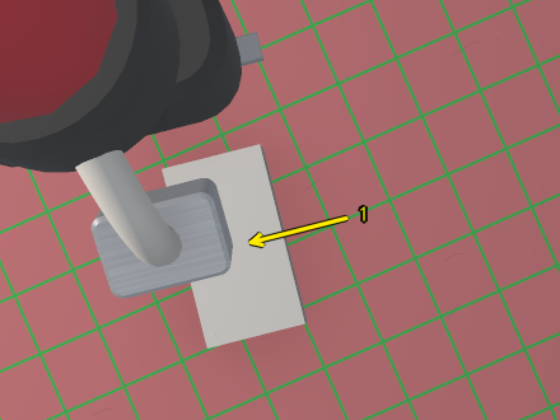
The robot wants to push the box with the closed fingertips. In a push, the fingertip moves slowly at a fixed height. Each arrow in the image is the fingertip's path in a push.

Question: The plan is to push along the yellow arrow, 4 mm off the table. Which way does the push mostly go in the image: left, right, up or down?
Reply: left

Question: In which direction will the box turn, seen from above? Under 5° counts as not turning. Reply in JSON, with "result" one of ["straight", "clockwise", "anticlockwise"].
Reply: {"result": "straight"}
